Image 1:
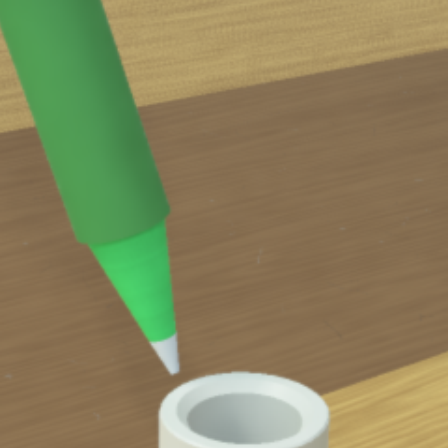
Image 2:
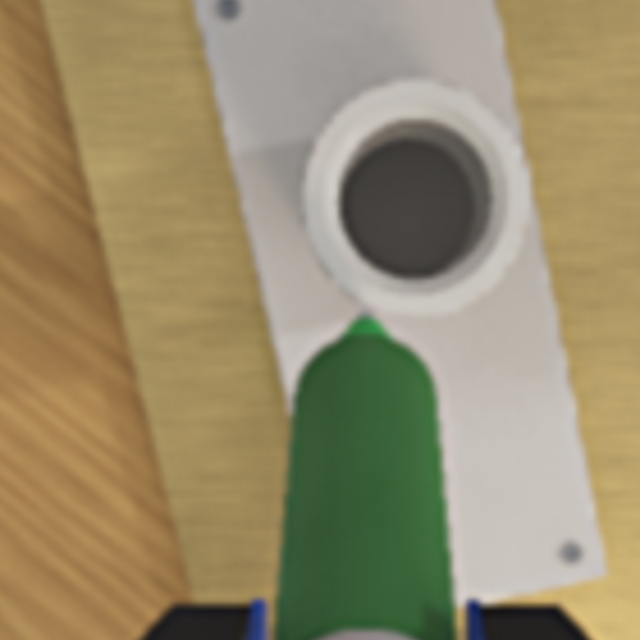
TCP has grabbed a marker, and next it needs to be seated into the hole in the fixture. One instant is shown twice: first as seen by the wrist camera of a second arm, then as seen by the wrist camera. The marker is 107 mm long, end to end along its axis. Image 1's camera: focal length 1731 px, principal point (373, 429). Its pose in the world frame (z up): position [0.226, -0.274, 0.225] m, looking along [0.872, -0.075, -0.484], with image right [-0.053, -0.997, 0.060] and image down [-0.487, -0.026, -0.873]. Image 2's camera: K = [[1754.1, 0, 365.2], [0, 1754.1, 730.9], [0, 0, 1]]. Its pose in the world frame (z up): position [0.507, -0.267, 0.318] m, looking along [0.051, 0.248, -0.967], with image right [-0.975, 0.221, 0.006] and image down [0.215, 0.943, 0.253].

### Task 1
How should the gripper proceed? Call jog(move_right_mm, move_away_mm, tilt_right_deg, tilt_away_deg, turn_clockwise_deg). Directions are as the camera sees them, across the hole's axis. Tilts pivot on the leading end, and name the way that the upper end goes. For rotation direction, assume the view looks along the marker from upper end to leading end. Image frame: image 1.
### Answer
jog(12.7, -9.9, 18, -5, 0)
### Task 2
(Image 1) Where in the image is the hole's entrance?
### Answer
(245, 410)
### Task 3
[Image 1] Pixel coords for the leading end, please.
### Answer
(174, 371)
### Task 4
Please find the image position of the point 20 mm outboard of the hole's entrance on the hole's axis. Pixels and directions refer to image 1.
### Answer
(248, 308)
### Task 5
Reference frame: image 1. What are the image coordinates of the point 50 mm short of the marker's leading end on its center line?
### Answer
(84, 110)
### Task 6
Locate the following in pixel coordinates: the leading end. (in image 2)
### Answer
(365, 315)
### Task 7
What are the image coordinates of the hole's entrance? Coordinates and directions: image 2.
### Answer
(415, 199)
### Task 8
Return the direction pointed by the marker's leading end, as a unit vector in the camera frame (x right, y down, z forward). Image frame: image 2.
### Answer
[0.00, -0.55, 0.83]
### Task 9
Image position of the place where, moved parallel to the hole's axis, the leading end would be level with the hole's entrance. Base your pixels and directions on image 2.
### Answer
(365, 315)
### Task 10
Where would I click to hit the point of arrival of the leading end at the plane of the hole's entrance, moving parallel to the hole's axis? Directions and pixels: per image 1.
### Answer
(174, 383)
